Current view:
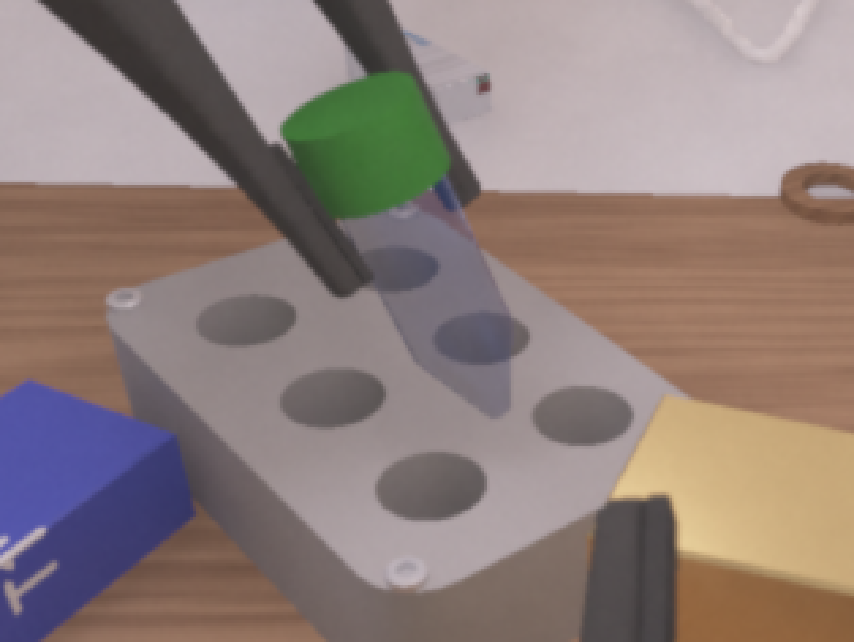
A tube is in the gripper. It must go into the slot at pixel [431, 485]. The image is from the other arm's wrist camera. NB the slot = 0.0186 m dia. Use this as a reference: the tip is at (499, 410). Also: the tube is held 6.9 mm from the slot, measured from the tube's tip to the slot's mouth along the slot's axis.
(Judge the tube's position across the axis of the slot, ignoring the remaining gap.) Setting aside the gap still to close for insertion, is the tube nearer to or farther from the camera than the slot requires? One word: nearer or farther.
farther
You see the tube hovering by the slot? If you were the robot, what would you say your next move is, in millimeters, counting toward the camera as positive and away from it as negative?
+10.7 mm
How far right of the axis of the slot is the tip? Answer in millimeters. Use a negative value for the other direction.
12.4
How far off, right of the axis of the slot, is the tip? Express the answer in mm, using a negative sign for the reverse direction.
12.4
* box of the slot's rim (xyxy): [375, 451, 487, 521]
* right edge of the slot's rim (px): (487, 480)
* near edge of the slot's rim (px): (433, 521)
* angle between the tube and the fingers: 15.0 degrees
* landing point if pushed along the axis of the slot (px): (501, 441)
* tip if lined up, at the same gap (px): (428, 454)
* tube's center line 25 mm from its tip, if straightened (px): (491, 290)
